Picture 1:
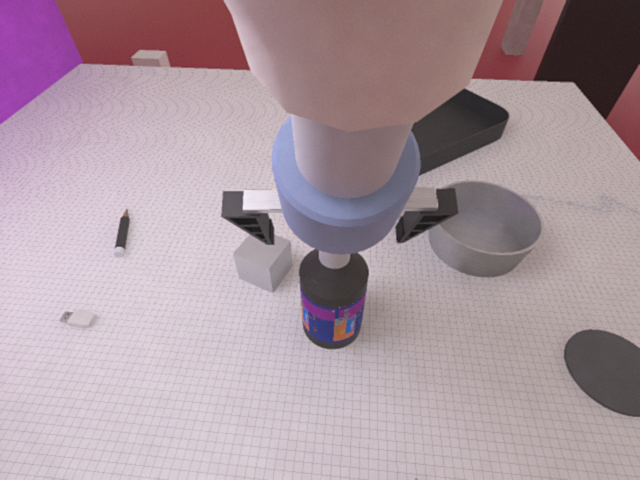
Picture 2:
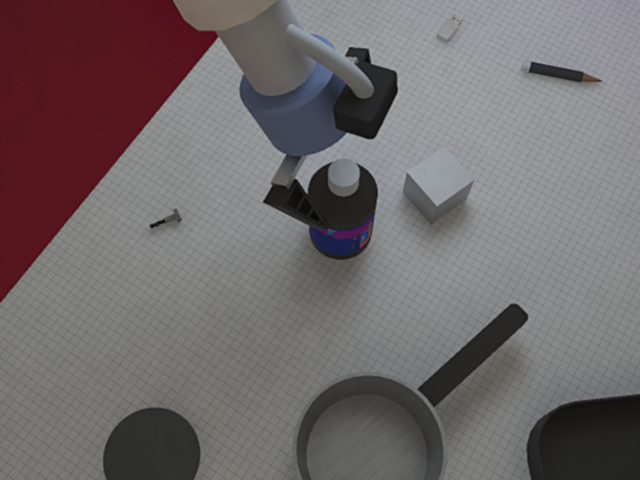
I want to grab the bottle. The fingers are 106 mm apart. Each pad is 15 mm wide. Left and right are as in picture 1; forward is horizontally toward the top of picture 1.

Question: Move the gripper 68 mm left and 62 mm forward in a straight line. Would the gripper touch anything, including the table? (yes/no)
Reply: no
